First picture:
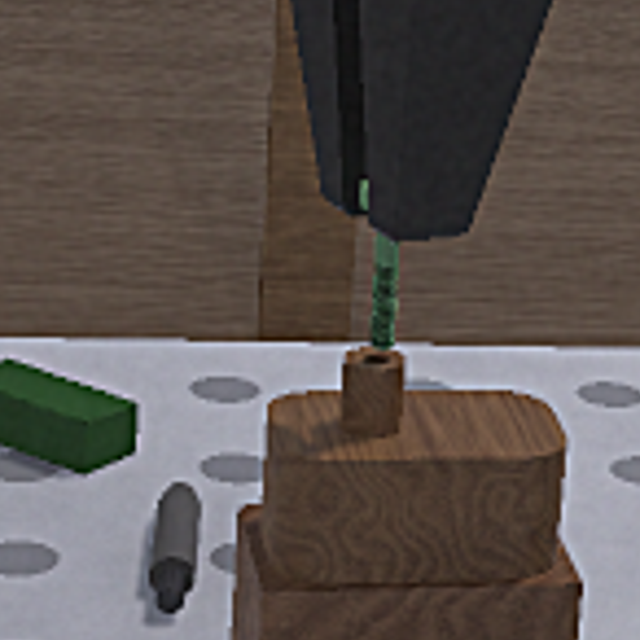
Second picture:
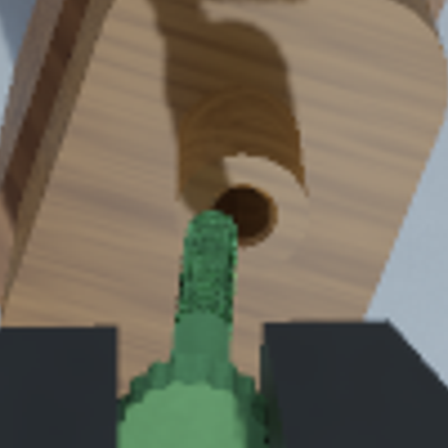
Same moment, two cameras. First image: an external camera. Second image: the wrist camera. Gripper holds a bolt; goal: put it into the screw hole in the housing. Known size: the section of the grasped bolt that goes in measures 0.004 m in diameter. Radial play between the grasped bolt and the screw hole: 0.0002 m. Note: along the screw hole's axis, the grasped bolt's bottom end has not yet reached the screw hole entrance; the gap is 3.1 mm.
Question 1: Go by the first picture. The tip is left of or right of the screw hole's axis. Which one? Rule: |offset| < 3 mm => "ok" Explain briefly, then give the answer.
Tip at (381, 345), screw hole at (375, 357)
Gap along the axis ≈ 3.1 mm
Pushed straight in, it lands at (380, 363)
Its miss has a component of 5.6 px right
Scale that way ≈ 6.23 px/mm
Offset = 5.6 / 6.23 = 0.9 mm
Answer: ok

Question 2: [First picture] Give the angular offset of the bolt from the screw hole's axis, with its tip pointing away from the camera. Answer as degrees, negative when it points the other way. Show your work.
If it were straight, the bolt would be seen about 69° from end-on
It's seen about 65° from end-on
Its tail end leans 69 - 65 = 4° toward the camera, so its tip points away from the camera
Answer: 4

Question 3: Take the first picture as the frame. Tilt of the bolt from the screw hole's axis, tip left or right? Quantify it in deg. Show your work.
Tip at (381, 345)
10 mm back along its center line: (385, 288)
If it were straight, that would be at (385, 287)
The difference has a component of 0.6 px left
At about 6.29 px/mm, that's 0.6 / 6.29 = 0.1 mm
Its tail end leans asin(0.1 / 10) = 1° that way, so its tip points right
Answer: Right, 1 degree

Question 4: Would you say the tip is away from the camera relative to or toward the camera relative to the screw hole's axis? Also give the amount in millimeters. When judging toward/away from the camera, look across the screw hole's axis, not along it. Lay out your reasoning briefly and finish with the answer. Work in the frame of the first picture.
The first picture: tip at (381, 345), screw hole at (375, 357)
The second picture: tip at (211, 233), screw hole at (242, 215)
Let g be the gap along the axis, d the offset away from the first picture's camera, and s the offset to the right in the first picture
s ≈ 0.9 mm
In the first picture it looks 2.1 mm out along the axis: 0.93 g + 0.36 d = 2.1
In the second picture it looks -2.3 mm across the axis (right is positive): 0.85 d - 0.53 s = -2.3
Solving: g = 3.1 mm, d = -2.1 mm
Answer: Toward, 2.1 mm
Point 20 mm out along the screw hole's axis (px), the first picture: (383, 242)
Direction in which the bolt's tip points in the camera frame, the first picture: [-0.11, 0.92, 0.37]
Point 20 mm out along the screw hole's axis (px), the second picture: (250, 367)
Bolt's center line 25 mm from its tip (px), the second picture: (193, 425)
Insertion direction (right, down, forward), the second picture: [-0.01, -0.27, 0.96]
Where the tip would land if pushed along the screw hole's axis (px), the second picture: (211, 212)
